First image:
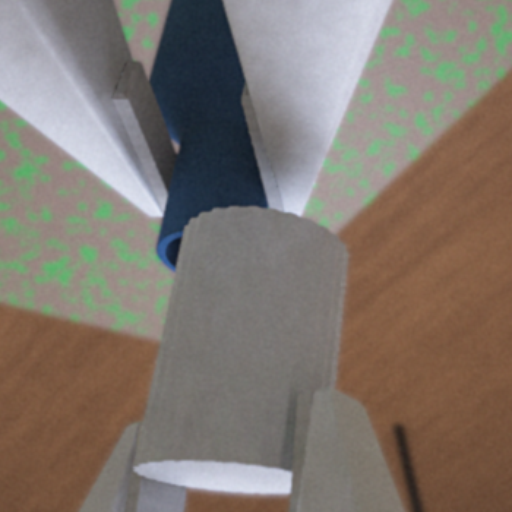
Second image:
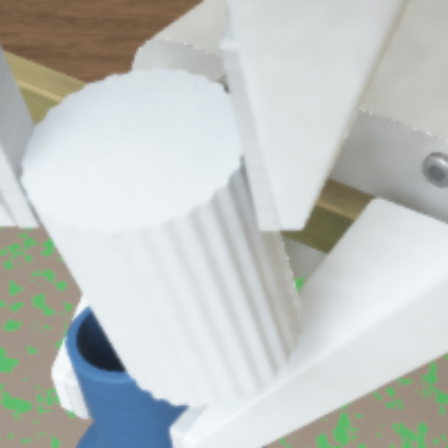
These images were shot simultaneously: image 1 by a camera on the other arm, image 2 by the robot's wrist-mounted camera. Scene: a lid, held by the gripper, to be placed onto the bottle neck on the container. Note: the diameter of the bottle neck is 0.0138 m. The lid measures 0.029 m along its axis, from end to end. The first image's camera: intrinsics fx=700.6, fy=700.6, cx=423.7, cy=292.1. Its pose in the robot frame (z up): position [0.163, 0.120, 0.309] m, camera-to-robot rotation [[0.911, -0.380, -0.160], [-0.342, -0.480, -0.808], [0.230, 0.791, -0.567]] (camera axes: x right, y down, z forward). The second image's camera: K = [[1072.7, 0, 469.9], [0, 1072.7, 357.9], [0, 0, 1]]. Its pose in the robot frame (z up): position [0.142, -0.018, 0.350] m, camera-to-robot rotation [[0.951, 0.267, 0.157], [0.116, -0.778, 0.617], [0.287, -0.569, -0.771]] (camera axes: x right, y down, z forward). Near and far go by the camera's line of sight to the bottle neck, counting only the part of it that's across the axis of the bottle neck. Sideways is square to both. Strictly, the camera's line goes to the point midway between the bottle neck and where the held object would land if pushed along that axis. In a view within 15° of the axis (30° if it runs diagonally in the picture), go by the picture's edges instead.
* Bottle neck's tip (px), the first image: (208, 258)
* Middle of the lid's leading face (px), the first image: (267, 248)
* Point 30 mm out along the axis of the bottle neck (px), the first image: (168, 479)
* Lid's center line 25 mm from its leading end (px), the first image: (237, 441)
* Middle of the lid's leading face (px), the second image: (212, 329)
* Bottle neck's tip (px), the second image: (126, 333)
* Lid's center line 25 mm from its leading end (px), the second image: (148, 177)
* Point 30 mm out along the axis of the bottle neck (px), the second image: (61, 129)
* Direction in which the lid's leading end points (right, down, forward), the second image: [0.04, 0.55, 0.83]
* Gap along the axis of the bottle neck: 0.0014 m
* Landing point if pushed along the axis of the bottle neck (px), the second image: (214, 336)
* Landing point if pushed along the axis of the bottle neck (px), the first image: (268, 239)
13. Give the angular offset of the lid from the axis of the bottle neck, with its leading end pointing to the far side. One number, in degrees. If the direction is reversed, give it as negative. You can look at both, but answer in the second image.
+2.2
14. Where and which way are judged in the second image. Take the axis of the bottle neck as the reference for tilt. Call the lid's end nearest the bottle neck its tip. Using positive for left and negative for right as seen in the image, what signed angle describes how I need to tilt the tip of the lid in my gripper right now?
6.6°
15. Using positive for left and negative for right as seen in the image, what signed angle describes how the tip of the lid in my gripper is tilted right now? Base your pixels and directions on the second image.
-6.6°
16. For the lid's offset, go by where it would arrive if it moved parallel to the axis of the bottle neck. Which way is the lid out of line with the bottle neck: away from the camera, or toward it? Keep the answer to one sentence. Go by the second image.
It is out of line toward the camera.
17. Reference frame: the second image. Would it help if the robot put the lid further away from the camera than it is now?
Yes
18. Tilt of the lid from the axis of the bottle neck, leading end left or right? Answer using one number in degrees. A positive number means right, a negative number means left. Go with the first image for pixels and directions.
+0.8
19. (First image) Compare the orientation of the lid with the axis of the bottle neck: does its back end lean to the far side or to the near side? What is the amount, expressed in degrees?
Far side, 6.9 deg
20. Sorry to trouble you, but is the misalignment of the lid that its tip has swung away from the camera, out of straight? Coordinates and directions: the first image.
No
